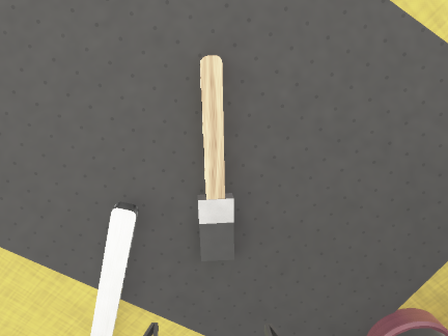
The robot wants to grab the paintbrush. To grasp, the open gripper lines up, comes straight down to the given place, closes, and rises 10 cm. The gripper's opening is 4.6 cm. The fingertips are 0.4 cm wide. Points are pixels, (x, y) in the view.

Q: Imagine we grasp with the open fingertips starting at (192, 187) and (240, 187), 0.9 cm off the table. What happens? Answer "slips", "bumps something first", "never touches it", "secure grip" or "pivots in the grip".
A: secure grip
